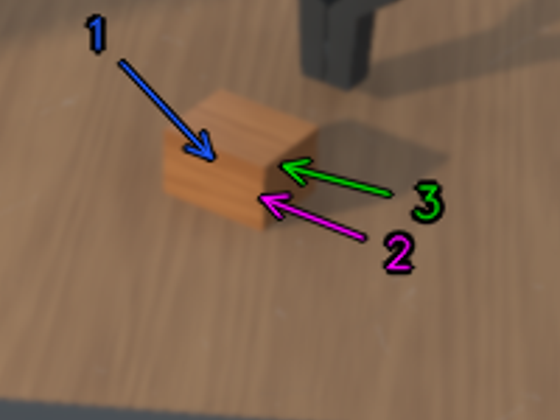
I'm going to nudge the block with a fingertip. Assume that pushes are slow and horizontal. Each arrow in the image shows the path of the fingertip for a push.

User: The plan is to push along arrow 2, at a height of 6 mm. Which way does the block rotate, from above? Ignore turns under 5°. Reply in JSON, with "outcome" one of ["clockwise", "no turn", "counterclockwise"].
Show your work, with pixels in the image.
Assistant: The push goes from [362, 238] to [263, 198].
In the image, it goes mostly left.
The center of mass is at [241, 159]. Projected to the push's height, it's at [240, 172].
The push's line passes below the center of mass.
Pushing left, below the center of mass, turns it clockwise.
Answer: {"outcome": "clockwise"}
